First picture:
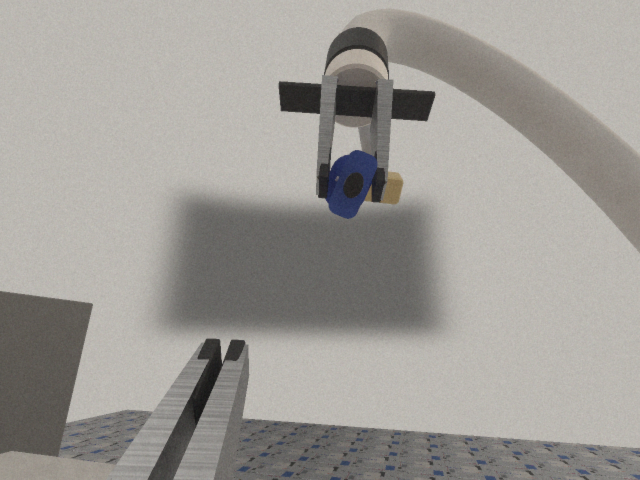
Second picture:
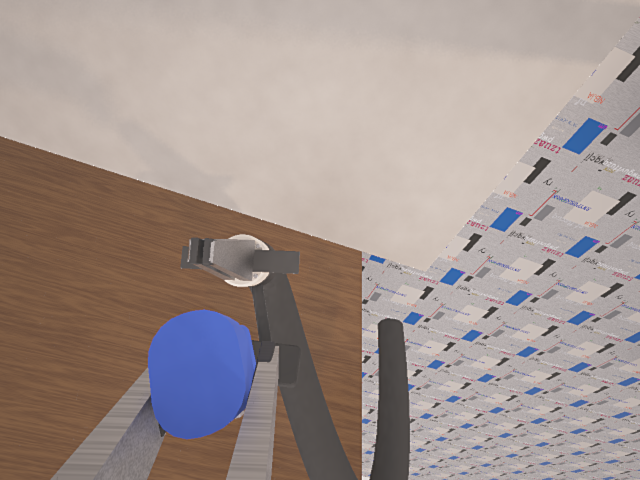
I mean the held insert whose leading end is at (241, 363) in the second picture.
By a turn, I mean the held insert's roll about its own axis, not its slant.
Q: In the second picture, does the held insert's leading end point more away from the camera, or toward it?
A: away
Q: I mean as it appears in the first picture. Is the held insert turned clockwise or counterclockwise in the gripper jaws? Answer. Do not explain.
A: clockwise
